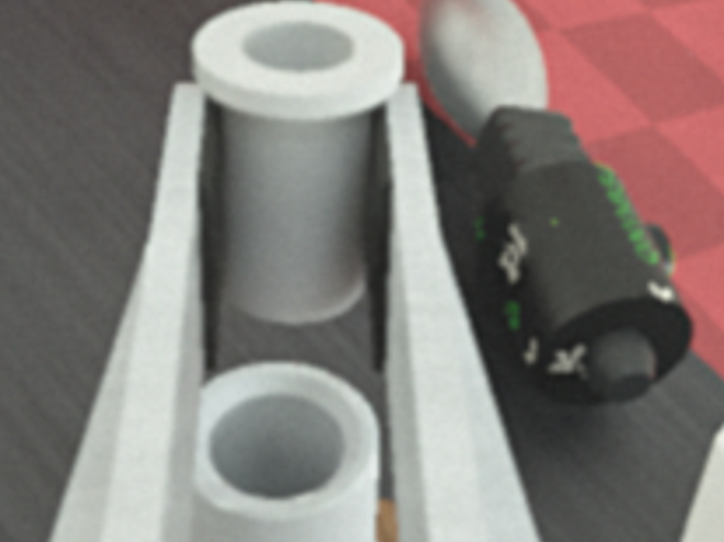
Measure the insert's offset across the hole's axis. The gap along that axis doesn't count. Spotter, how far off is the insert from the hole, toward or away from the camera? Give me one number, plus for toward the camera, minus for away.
-3.9 mm

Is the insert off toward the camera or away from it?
away

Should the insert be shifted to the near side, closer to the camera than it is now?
Yes

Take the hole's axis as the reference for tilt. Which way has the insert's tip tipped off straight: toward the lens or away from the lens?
Toward the lens, by 8°.

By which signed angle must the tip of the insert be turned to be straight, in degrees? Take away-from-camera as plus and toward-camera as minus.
+8°

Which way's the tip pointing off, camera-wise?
Toward the camera.

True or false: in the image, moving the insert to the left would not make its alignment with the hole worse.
True

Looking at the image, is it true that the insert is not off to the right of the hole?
No
